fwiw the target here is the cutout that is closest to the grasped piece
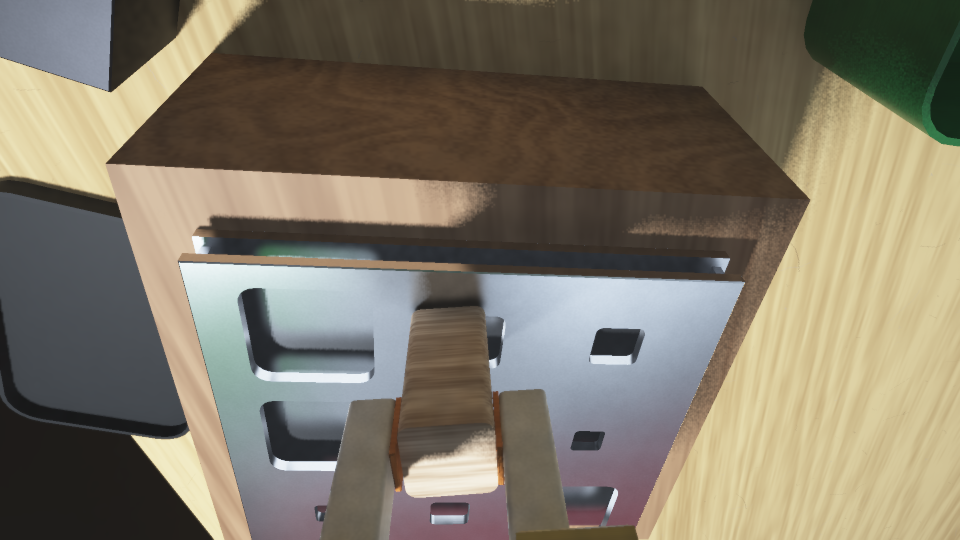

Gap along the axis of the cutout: 3.9 mm
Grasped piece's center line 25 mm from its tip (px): (449, 390)
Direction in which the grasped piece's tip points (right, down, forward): [-0.04, -0.47, 0.88]
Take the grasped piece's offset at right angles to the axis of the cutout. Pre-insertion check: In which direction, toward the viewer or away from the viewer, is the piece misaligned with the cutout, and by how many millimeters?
Toward the viewer, 5.9 mm
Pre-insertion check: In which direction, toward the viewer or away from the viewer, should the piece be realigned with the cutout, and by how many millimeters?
Away from the viewer, 5.9 mm
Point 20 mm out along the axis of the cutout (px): (469, 390)
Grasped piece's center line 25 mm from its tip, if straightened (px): (451, 401)
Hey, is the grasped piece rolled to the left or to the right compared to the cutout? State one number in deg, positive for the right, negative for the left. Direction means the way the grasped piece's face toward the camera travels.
-7.8
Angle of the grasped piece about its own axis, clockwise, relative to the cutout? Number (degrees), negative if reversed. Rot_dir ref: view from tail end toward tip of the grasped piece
-7.8
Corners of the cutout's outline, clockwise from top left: (431, 314), (506, 316), (499, 369), (429, 367)
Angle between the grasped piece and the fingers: 2.9°
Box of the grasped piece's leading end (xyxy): [410, 305, 488, 370]
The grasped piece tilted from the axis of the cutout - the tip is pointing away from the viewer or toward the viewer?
Away
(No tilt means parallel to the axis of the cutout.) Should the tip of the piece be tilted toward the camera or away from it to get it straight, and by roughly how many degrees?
Toward the camera, 9.3°
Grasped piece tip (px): (450, 338)
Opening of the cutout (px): (466, 342)
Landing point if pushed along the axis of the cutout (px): (450, 330)
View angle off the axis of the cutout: 44.1°
